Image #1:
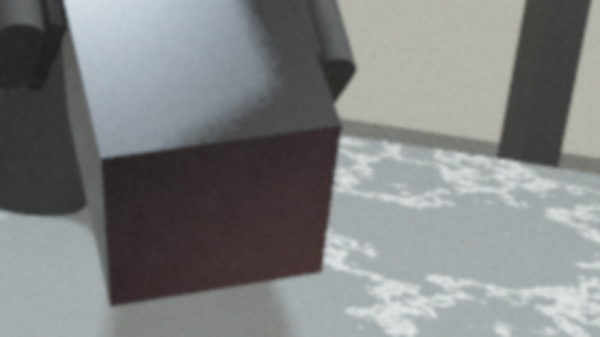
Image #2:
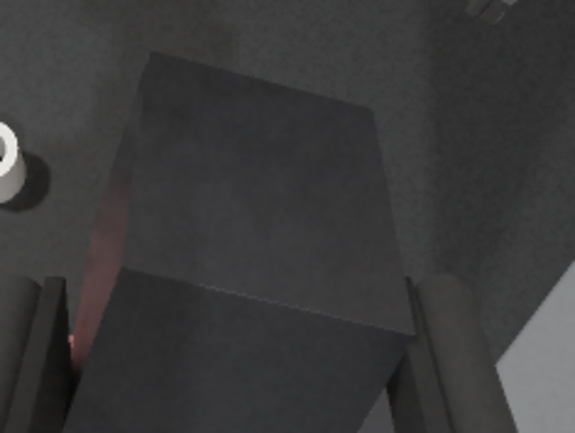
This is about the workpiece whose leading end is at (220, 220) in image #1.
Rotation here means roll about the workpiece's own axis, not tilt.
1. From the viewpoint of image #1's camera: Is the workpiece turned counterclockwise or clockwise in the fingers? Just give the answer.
Counterclockwise

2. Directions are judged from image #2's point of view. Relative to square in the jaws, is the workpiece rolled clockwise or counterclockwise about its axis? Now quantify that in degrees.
17° clockwise

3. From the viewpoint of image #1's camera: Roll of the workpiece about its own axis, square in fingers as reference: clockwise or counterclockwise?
Counterclockwise

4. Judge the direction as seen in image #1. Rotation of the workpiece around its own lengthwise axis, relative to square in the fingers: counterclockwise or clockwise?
Counterclockwise
